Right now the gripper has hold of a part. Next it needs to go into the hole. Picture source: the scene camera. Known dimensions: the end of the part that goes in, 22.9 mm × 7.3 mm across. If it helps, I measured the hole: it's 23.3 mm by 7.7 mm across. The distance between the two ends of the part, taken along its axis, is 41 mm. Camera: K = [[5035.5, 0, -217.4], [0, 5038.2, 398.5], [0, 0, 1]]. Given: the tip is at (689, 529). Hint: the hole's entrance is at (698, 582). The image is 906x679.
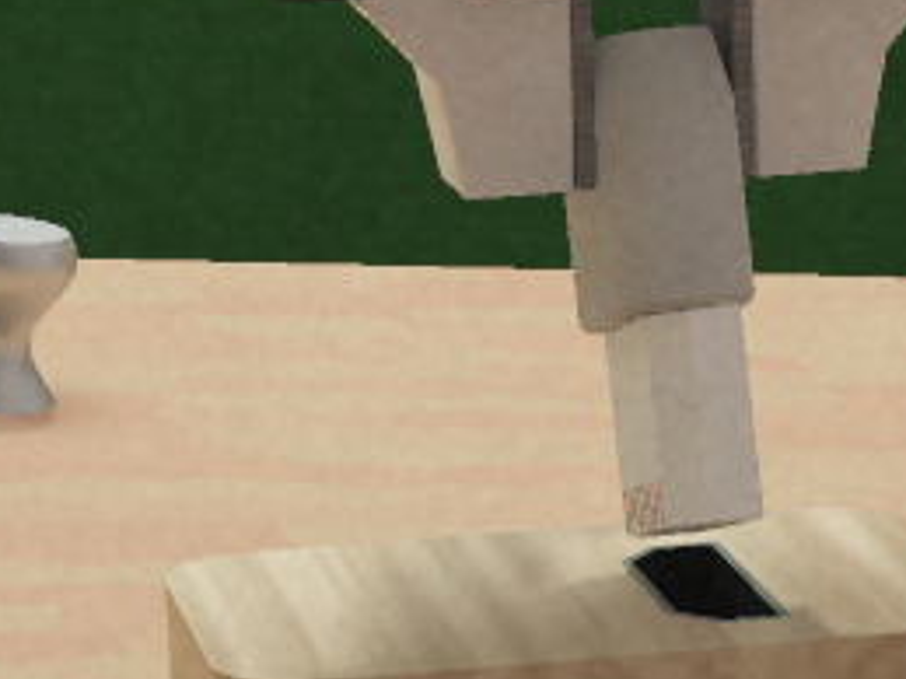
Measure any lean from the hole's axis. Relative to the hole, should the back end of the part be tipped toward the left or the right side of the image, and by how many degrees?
Toward the right side, 5 degrees
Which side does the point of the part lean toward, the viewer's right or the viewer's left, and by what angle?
The viewer's right, 5°
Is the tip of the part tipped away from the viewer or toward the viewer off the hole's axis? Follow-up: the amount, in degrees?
toward, 16°
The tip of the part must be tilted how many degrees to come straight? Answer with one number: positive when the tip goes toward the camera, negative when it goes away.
-16°
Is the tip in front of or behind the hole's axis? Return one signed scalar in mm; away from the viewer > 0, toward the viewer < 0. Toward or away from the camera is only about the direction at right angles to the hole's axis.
-1
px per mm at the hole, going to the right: 12.2
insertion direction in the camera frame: [0.07, 0.97, 0.22]
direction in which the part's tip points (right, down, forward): [0.10, 0.99, -0.07]
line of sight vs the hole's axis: 74°
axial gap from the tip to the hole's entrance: 5 mm
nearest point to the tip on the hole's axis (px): (697, 526)
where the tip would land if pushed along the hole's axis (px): (691, 585)
